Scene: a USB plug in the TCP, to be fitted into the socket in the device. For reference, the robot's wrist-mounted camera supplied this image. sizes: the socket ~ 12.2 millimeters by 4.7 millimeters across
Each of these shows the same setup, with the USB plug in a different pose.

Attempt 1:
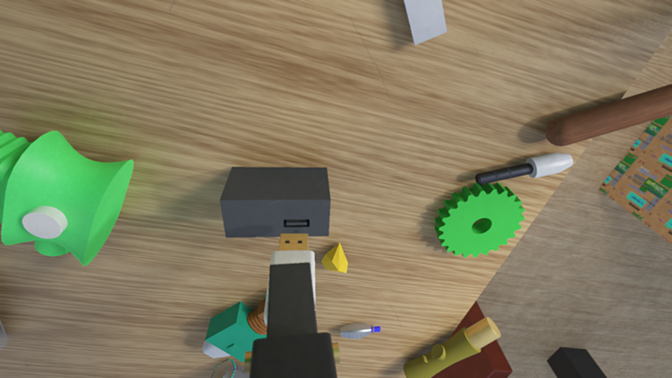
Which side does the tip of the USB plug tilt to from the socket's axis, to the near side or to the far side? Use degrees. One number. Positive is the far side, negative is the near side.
0

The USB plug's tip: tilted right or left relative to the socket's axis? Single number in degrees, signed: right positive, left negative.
1

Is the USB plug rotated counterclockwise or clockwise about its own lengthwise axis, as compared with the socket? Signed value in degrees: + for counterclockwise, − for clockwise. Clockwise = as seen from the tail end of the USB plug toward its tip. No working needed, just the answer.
0

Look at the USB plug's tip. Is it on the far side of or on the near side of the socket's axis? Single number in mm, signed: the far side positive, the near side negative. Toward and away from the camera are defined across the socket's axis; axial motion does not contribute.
-1.5

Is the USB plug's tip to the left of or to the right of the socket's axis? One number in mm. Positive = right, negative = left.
-0.8
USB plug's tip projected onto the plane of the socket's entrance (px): (294, 220)
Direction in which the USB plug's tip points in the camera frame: [-0.08, -0.54, 0.84]

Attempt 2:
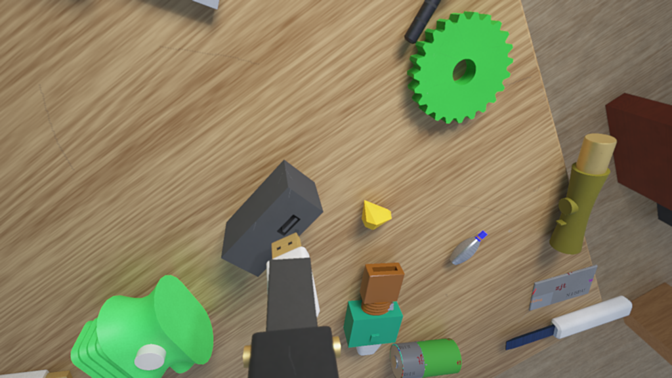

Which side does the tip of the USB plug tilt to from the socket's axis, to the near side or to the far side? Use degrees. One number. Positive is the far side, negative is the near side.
0

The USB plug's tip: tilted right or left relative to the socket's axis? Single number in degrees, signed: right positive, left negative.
0

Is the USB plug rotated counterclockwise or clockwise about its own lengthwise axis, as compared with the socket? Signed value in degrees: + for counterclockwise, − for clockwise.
-24

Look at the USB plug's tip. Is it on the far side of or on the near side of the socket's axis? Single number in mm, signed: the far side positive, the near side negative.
0.1

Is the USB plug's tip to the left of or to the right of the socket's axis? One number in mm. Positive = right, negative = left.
-2.1
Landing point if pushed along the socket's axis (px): (284, 226)
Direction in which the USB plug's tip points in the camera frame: [-0.21, -0.48, 0.85]

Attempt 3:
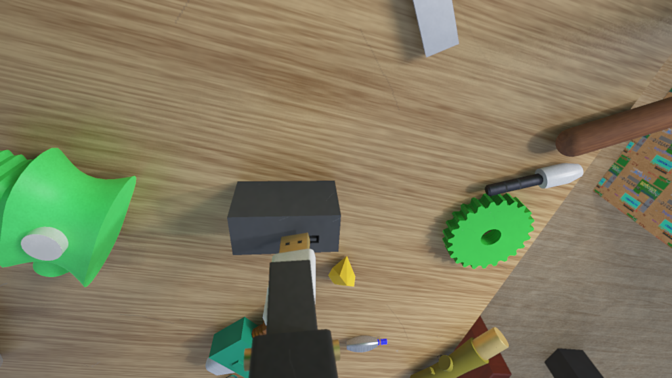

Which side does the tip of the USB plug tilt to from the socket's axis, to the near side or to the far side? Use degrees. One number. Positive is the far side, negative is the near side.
1

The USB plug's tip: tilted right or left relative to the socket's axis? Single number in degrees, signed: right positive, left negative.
3

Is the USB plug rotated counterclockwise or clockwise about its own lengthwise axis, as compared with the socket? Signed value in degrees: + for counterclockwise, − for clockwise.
12

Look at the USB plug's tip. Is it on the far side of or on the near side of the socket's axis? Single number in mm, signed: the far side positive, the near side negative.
-4.1

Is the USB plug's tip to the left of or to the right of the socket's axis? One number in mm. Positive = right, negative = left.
-4.6
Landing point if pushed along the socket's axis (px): (295, 232)
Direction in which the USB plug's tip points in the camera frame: [-0.06, -0.52, 0.85]

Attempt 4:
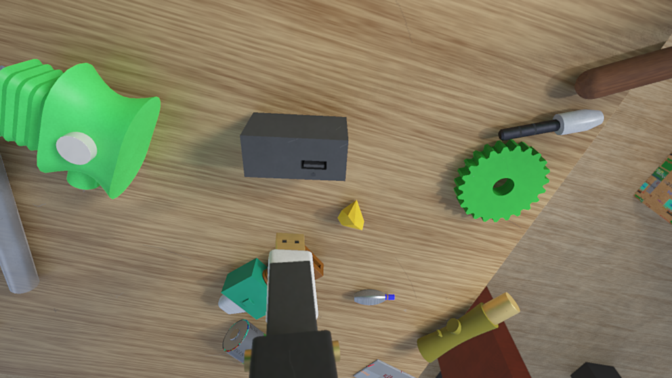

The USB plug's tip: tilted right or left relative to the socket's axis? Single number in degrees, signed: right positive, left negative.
-7

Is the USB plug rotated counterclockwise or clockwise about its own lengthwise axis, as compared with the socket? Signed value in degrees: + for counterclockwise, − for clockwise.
-8

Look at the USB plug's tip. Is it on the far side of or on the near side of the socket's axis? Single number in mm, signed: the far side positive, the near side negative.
22.4

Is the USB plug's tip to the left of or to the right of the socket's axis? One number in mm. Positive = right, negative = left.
-6.3
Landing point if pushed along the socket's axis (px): (295, 201)
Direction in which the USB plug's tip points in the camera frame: [-0.15, -0.54, 0.83]
